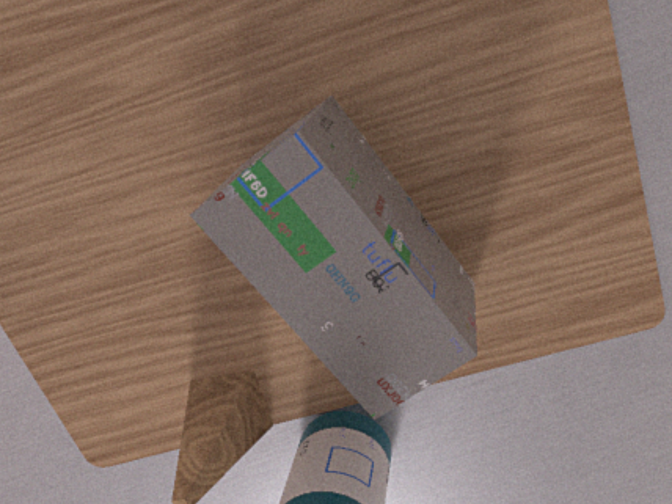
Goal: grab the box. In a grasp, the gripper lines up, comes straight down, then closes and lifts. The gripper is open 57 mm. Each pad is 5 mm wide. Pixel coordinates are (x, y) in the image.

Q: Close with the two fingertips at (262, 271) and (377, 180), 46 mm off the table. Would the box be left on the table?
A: No.
